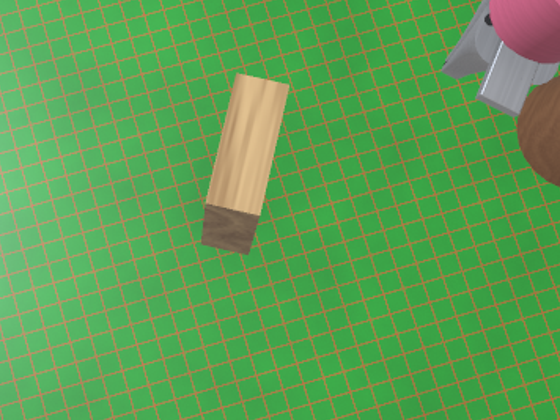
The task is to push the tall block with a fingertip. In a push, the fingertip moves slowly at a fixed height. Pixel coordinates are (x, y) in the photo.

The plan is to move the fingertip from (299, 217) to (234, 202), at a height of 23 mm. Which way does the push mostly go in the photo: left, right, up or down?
left

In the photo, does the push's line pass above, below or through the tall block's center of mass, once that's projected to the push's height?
Below it

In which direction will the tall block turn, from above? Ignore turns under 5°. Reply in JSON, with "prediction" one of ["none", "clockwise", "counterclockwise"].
{"prediction": "clockwise"}
